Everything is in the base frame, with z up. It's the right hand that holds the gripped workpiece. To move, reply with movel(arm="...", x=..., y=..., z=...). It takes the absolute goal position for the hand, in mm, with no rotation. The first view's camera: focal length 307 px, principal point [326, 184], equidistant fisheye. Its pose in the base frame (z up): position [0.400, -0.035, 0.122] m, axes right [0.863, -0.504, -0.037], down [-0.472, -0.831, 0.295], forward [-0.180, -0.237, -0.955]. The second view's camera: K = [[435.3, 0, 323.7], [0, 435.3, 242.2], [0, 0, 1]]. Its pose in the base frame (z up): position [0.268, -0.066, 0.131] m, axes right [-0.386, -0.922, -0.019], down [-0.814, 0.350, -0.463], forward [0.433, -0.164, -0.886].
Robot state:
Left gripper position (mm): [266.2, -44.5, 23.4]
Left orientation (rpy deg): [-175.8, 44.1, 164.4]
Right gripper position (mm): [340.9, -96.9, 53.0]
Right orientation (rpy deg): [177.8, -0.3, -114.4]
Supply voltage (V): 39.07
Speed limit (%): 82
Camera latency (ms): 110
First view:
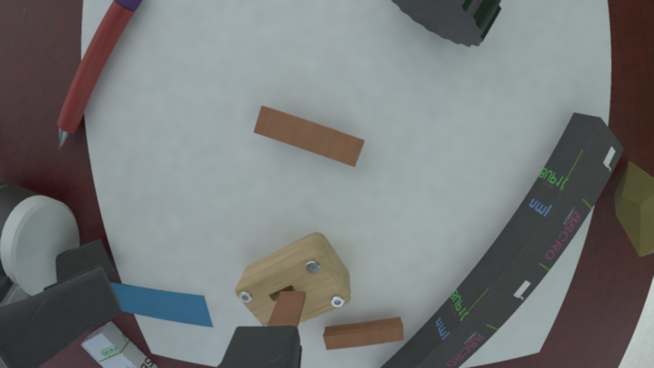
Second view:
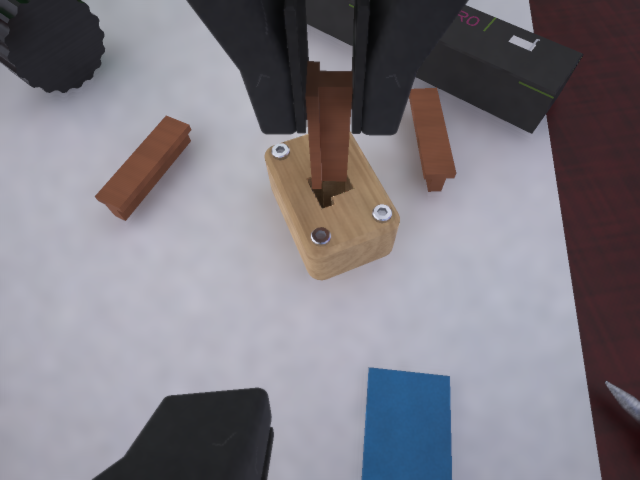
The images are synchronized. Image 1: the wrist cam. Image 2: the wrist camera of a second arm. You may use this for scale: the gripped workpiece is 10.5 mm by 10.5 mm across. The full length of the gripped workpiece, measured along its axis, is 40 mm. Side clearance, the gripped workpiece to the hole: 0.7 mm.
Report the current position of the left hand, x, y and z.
[266.2, -44.5, 23.4]
